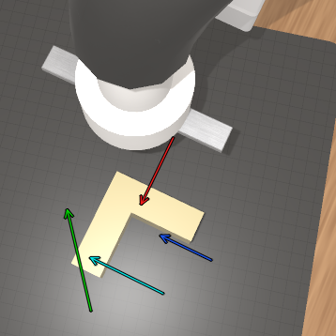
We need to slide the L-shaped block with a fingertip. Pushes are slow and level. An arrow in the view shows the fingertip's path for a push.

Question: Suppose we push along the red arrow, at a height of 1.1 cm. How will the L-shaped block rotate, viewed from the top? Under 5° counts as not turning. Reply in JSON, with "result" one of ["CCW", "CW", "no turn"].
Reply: {"result": "no turn"}
